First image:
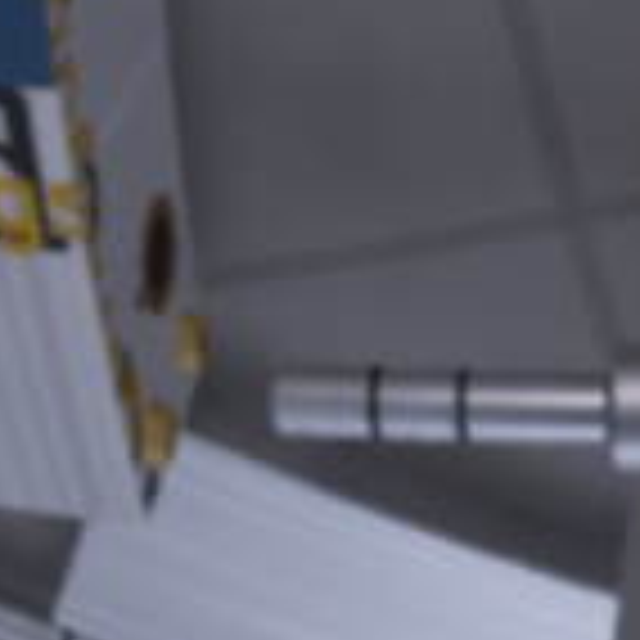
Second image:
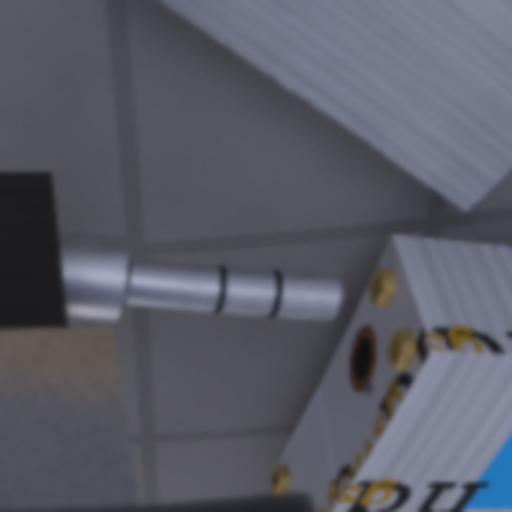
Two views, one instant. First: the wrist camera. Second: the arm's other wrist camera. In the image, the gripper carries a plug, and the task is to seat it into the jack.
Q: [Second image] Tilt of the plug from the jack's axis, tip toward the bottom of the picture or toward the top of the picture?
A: Up
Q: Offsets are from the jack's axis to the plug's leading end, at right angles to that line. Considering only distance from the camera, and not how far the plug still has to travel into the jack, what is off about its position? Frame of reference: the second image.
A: It is too close to the camera
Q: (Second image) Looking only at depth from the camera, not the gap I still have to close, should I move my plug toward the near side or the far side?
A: Toward the far side.
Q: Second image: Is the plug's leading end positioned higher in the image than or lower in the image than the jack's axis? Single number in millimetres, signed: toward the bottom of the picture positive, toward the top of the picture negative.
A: -8.2
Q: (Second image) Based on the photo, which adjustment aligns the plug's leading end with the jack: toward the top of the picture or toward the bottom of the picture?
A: Down
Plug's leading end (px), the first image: [273, 397]
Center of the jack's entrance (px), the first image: [159, 254]
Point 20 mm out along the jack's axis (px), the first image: [389, 270]
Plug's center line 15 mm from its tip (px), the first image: [442, 404]
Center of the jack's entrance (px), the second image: [362, 358]
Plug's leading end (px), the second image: [338, 298]
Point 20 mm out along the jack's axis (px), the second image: [234, 346]
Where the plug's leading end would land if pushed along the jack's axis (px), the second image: [398, 303]
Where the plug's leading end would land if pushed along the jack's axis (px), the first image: [175, 389]
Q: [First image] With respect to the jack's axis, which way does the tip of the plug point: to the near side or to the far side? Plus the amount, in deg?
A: 2 degrees to the far side
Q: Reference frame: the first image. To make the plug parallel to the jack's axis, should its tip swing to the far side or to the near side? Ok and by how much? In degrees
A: 2 degrees to the near side
